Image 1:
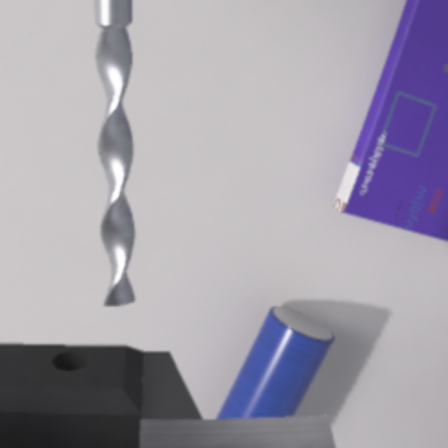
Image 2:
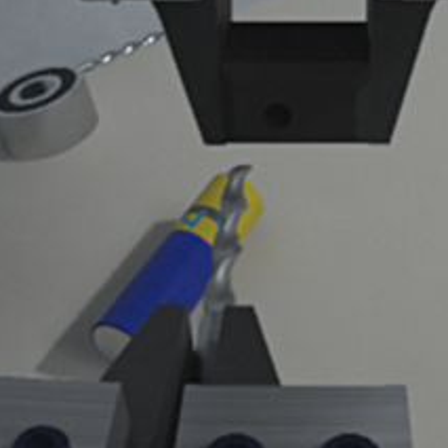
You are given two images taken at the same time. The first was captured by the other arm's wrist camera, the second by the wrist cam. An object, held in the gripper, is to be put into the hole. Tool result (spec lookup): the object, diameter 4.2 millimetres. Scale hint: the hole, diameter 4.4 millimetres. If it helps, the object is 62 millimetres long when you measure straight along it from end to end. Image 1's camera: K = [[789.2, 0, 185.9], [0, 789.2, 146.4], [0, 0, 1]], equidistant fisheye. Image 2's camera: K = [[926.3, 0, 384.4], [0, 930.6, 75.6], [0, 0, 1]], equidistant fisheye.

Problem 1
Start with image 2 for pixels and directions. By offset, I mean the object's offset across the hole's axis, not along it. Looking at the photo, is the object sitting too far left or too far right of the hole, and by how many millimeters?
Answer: Too far left, 5 mm

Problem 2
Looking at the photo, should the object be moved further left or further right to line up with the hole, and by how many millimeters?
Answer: Further right, 5 mm

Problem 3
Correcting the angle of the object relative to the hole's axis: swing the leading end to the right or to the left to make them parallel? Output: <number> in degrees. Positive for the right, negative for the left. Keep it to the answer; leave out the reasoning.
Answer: 0.0

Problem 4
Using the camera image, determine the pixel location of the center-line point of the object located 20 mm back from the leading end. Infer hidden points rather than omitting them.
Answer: (227, 251)

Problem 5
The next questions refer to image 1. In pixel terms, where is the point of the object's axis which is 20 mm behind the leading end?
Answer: (115, 147)

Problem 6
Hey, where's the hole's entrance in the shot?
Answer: (70, 361)

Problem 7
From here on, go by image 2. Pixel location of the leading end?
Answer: (239, 170)

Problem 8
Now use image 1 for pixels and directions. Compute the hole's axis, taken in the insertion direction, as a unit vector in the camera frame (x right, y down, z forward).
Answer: [0.00, 0.96, 0.28]

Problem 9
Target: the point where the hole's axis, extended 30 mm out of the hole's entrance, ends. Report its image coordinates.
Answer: (56, 115)

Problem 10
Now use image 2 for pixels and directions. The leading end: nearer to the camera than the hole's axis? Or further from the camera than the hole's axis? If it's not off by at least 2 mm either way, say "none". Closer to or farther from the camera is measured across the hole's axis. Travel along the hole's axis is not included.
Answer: Further

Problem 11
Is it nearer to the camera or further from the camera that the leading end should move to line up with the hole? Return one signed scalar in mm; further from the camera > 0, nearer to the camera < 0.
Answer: -8

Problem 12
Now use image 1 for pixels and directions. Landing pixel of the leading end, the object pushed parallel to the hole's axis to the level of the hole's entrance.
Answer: (120, 333)

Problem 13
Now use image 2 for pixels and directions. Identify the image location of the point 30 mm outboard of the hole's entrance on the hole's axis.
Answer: (265, 234)

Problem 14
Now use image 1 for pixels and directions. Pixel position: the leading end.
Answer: (119, 302)

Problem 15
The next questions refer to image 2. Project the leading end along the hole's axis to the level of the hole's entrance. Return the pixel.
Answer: (242, 155)

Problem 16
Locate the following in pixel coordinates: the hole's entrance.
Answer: (277, 116)

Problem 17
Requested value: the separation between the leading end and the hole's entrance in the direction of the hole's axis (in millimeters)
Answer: 4
